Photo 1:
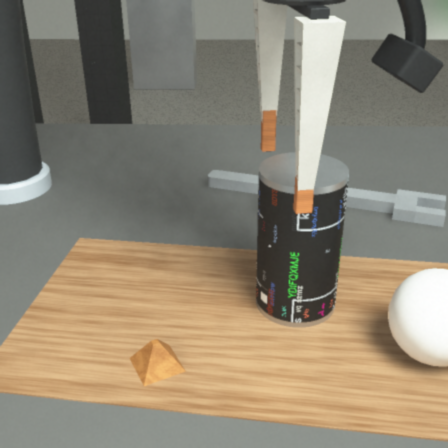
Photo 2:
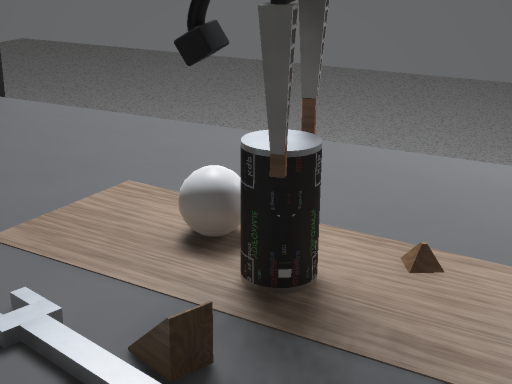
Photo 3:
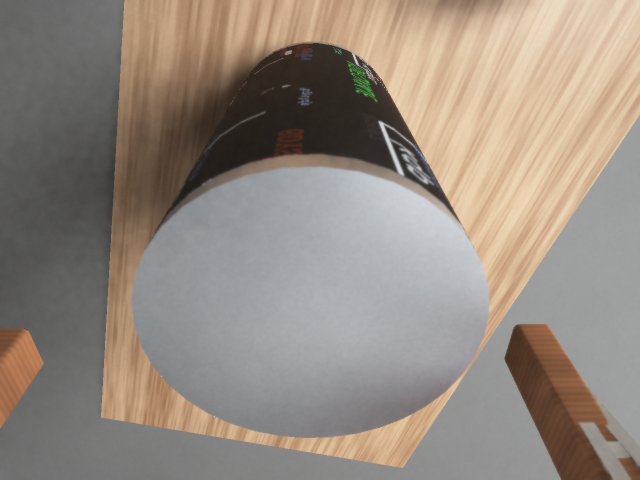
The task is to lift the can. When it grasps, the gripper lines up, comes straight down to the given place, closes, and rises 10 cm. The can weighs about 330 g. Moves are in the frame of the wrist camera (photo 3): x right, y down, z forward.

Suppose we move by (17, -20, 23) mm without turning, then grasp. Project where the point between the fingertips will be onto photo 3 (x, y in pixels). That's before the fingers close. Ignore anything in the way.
(343, 251)

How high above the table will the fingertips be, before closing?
83 mm

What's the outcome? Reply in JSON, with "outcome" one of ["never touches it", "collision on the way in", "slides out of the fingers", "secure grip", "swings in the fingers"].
{"outcome": "secure grip"}
